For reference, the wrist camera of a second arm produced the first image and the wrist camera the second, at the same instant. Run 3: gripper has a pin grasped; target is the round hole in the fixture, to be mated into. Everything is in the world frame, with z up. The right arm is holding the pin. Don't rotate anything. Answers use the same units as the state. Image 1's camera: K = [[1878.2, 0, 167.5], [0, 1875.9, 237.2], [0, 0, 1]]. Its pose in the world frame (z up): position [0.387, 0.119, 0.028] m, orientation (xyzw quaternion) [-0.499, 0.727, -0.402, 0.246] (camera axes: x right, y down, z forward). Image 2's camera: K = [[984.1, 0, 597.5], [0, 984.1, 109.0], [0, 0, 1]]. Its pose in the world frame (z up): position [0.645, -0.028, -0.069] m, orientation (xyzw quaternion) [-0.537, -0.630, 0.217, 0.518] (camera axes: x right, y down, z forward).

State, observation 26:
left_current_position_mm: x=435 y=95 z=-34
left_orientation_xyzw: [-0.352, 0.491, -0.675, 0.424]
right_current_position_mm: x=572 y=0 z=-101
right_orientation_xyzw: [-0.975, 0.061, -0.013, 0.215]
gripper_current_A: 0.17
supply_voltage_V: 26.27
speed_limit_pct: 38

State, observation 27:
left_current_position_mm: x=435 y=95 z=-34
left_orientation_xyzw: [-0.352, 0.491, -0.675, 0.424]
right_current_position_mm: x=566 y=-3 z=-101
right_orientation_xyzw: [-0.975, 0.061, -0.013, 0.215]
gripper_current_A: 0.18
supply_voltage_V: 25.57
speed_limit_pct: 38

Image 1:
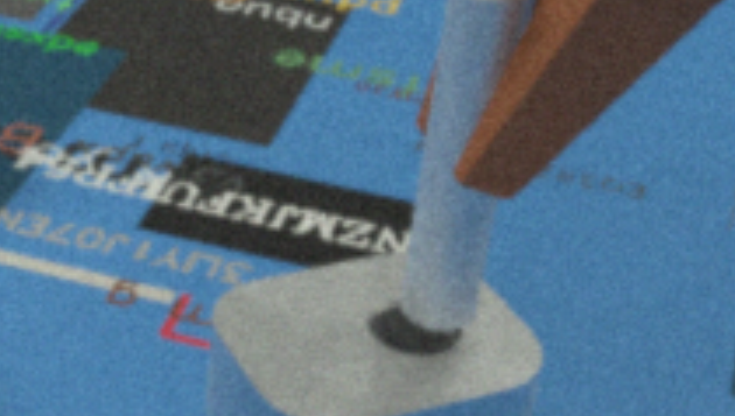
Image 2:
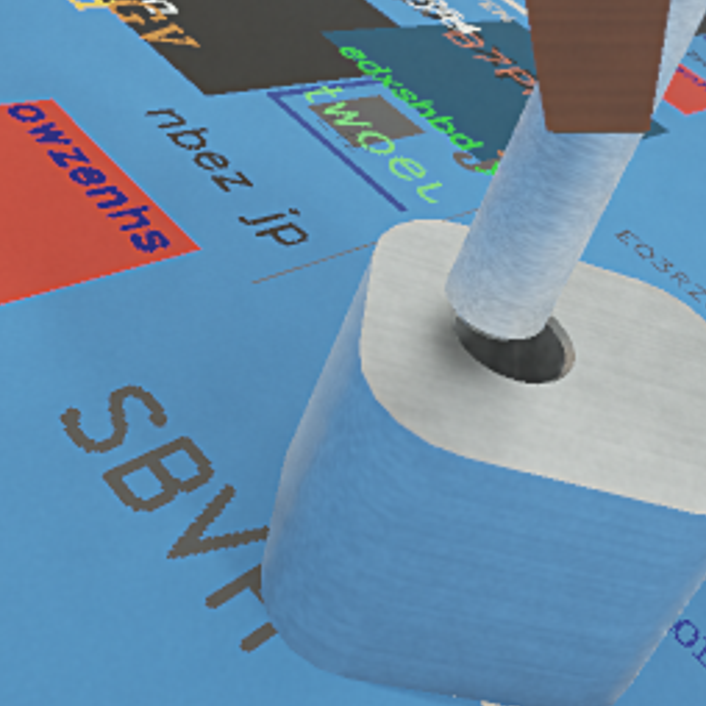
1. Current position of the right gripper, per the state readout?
x=566 y=-3 z=-101
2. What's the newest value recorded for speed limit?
38%
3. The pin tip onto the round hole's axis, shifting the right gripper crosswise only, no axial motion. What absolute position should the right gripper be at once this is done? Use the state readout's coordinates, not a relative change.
x=566 y=0 z=-101
